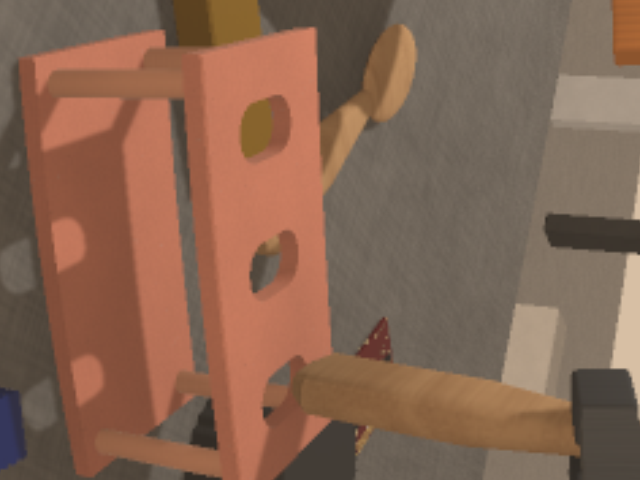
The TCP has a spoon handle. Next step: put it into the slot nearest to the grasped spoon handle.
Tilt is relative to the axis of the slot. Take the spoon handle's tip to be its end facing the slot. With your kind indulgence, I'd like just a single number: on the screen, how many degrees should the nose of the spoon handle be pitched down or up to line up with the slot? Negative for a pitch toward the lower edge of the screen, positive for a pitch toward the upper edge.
-3°
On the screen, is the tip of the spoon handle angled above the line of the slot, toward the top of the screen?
Yes
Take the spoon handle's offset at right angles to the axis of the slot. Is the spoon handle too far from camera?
Yes
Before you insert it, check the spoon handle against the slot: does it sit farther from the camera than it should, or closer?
Farther
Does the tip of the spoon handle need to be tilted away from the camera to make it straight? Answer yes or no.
no
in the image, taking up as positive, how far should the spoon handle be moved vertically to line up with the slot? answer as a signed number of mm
-3 mm
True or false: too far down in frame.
False
